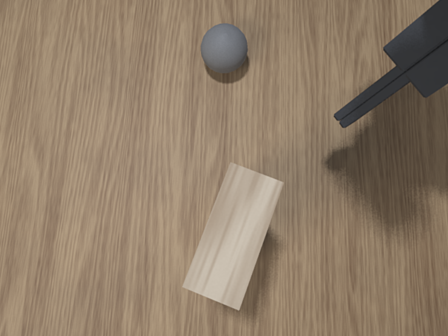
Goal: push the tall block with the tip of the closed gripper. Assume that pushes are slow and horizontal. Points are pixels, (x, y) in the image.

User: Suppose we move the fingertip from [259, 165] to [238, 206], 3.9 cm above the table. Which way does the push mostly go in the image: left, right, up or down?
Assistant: down

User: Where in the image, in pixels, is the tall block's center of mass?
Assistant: [226, 233]

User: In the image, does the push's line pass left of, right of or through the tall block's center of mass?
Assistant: Through it

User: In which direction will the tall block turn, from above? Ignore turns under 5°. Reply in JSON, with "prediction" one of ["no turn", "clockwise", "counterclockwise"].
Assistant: {"prediction": "no turn"}
